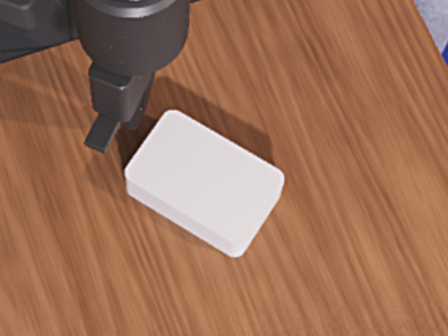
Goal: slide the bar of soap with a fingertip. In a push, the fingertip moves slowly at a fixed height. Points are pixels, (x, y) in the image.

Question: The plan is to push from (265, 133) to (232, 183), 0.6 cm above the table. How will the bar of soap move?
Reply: It slides, and turns clockwise by about 25° (seen from above).
